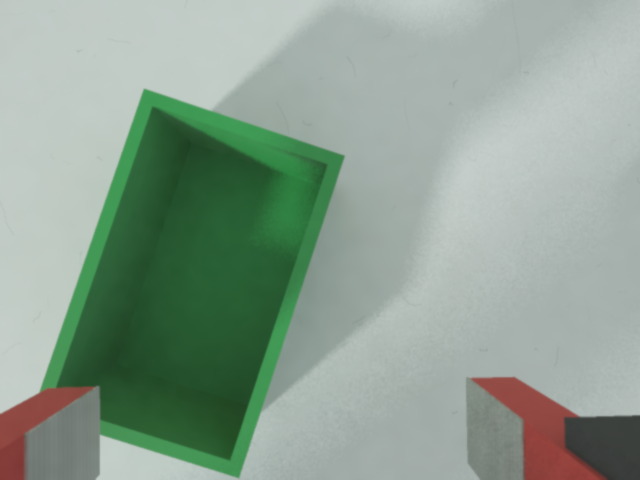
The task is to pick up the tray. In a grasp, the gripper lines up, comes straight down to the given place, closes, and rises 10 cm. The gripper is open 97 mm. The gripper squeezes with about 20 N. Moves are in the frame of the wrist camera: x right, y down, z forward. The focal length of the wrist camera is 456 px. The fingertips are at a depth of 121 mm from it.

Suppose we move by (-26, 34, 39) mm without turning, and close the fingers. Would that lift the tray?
No.
